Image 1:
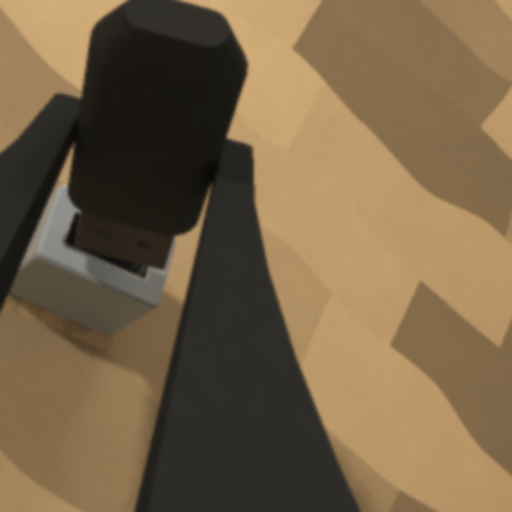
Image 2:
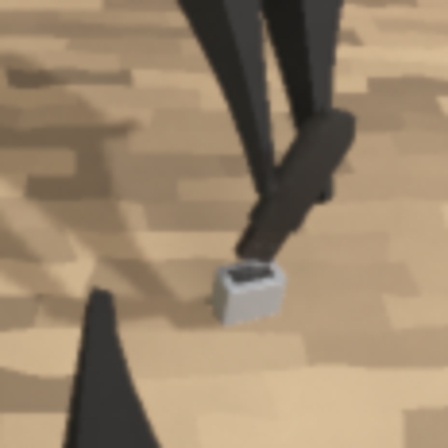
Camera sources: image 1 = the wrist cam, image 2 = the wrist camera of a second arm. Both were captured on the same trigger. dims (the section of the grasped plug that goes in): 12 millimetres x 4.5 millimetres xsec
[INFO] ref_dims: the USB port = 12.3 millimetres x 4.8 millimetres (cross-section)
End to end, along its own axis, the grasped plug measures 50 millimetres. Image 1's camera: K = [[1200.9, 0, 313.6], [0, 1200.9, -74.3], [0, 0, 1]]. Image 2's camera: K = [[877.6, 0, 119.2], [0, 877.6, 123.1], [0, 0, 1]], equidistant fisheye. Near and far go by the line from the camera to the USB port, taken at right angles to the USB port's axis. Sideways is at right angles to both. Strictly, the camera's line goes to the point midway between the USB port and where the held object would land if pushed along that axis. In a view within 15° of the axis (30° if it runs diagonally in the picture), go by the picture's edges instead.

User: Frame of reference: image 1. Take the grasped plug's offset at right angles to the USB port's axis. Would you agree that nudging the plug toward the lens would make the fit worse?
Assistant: Yes

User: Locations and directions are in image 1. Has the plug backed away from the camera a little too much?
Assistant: No

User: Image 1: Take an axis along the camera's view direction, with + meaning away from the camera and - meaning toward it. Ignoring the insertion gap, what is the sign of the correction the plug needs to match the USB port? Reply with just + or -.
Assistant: +

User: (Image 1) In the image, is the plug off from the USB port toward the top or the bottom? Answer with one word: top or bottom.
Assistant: bottom

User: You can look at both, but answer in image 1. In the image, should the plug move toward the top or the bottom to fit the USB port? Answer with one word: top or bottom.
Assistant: top

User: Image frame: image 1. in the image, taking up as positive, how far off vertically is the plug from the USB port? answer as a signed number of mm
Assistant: -1 mm

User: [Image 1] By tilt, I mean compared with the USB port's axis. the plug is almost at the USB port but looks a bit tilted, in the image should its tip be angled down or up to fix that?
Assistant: its tip should be angled up.

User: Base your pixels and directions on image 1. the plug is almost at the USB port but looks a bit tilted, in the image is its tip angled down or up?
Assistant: its tip is angled down.

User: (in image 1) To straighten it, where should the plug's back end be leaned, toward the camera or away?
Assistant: It should be leaned away from the camera.

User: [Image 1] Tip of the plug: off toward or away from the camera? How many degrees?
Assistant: Away, 11.6°

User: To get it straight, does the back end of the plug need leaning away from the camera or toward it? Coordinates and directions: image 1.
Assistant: Away from the camera
